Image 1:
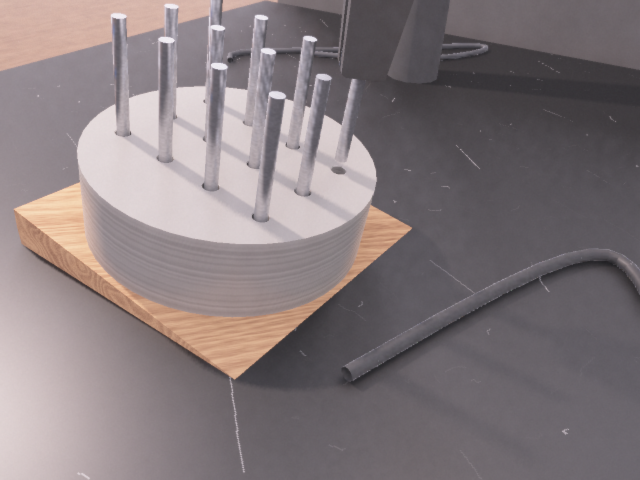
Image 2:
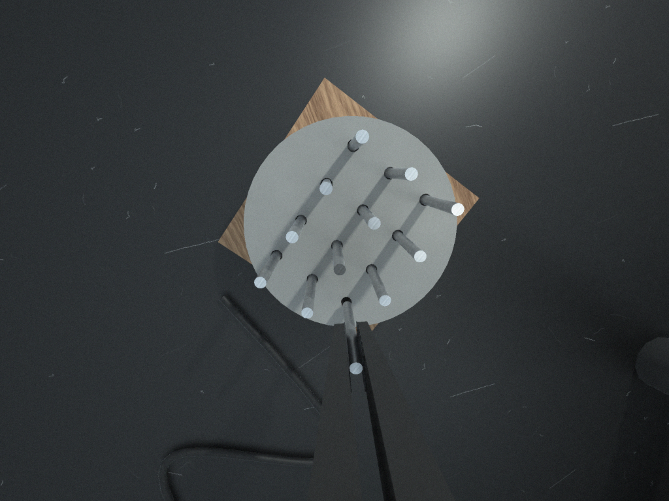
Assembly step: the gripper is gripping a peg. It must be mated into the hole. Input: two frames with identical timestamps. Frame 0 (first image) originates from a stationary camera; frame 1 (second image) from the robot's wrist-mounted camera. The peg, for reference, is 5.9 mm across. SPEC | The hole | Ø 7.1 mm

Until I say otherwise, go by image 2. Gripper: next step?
It's lined up and straight, so guide it straight in.
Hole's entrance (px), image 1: [338, 170]
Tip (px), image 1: [340, 159]
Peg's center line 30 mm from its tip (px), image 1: [354, 99]
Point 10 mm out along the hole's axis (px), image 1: [342, 151]
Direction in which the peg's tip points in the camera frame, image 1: [-0.17, 0.77, 0.61]
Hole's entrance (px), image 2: [346, 302]
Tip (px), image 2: [347, 305]
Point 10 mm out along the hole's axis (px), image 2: [347, 308]
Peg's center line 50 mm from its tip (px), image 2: [352, 345]
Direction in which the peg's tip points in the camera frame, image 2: [-0.01, -0.23, 0.97]
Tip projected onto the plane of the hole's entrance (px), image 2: [346, 302]
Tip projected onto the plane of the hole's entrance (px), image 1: [338, 169]
